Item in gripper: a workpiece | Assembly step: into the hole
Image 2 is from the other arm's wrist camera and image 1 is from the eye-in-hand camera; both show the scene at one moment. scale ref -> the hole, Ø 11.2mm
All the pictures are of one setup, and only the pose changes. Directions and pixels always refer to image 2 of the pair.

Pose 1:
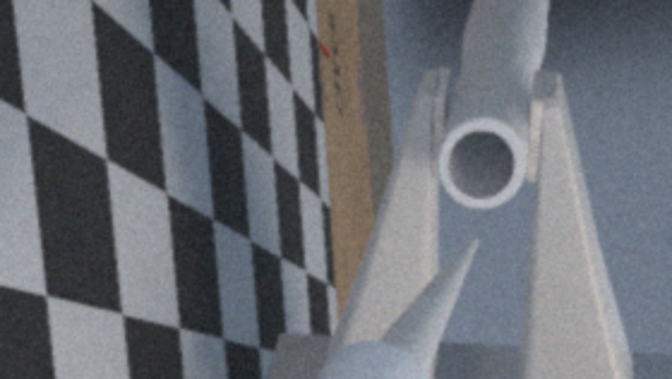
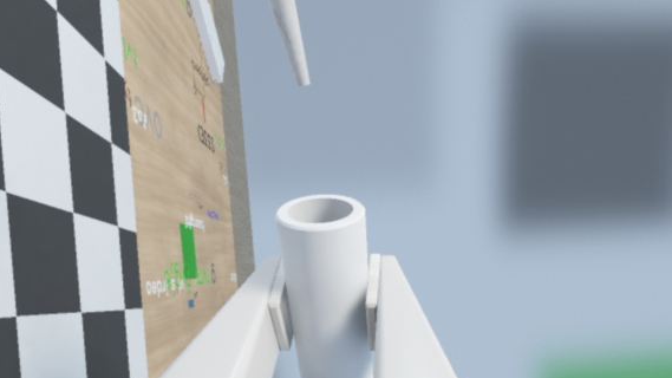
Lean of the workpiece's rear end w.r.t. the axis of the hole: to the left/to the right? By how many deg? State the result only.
9 degrees left
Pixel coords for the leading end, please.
(303, 84)
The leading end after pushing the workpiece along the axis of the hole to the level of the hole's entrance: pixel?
(318, 221)

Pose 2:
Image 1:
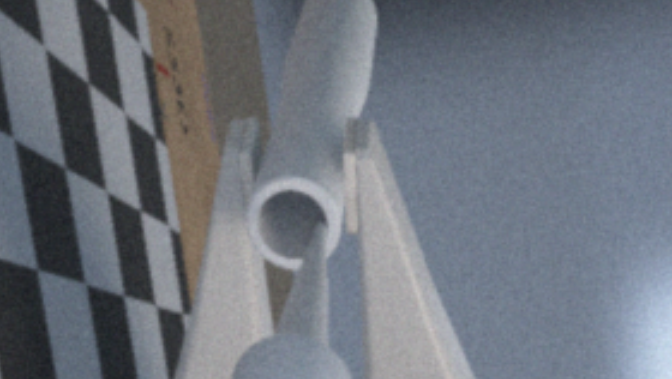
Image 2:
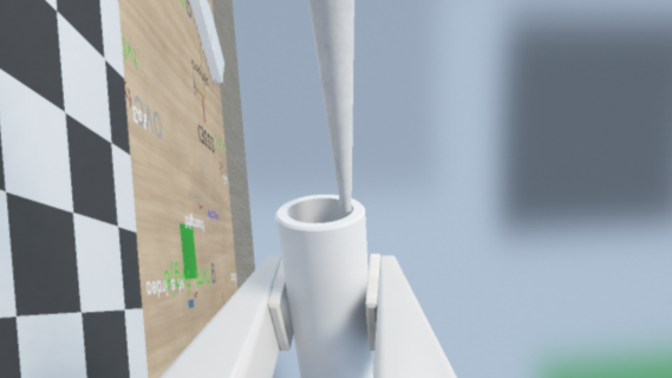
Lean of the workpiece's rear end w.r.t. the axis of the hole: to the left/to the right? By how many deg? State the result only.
0 degrees
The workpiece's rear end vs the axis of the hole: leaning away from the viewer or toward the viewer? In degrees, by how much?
0 degrees
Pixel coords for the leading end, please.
(346, 210)
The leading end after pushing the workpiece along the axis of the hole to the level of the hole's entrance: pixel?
(346, 210)

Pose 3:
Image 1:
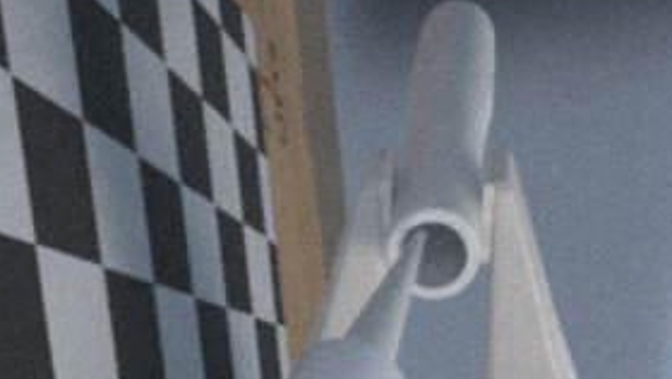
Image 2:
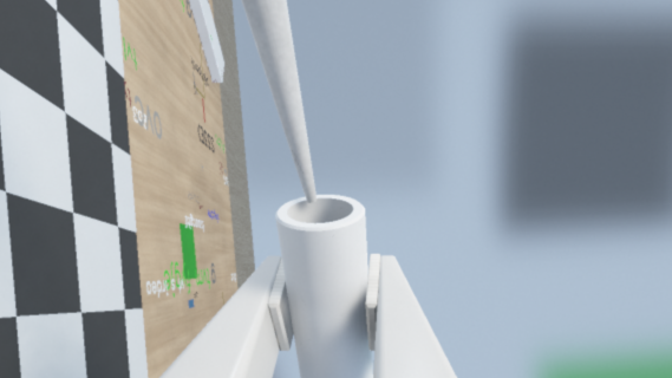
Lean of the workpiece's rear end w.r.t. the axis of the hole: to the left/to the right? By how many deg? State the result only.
7 degrees left
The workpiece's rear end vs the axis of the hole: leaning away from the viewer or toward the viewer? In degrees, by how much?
2 degrees away
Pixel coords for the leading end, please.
(312, 200)
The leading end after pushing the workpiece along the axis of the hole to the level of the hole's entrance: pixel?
(312, 202)

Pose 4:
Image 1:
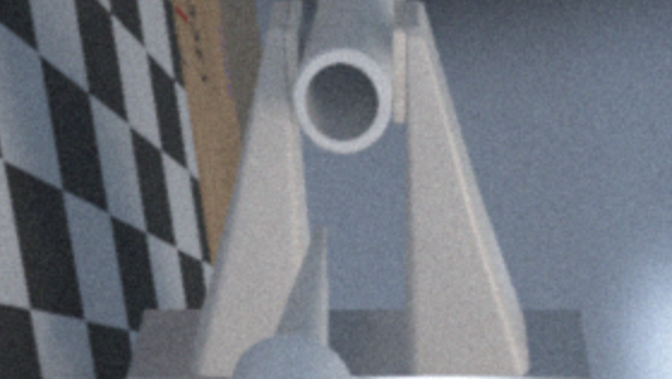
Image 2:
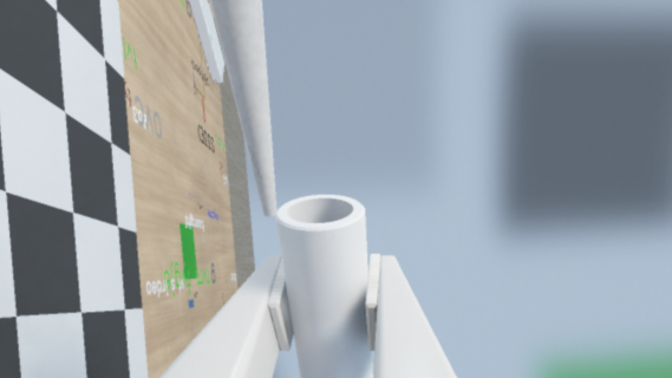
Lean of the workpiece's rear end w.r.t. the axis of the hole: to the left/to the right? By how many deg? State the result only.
0 degrees
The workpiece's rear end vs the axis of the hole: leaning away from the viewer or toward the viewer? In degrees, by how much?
0 degrees
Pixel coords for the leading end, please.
(270, 213)
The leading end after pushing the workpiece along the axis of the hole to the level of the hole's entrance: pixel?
(277, 256)

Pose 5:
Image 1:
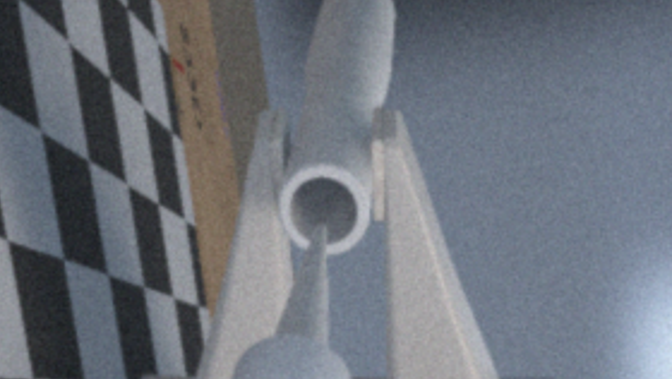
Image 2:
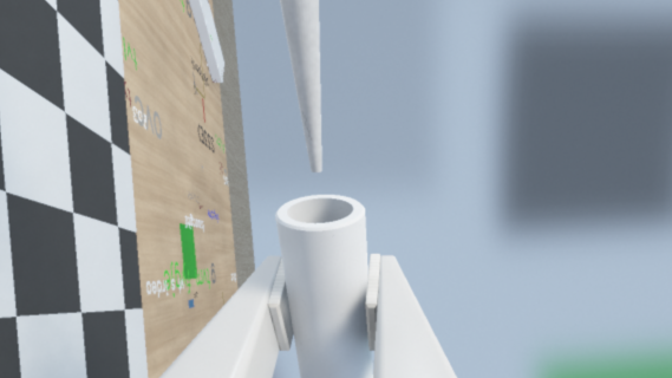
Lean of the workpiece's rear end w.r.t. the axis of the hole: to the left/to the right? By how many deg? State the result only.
0 degrees
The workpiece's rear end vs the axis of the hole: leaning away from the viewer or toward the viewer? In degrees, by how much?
0 degrees
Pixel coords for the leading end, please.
(316, 170)
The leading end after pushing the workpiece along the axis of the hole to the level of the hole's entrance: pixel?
(320, 209)
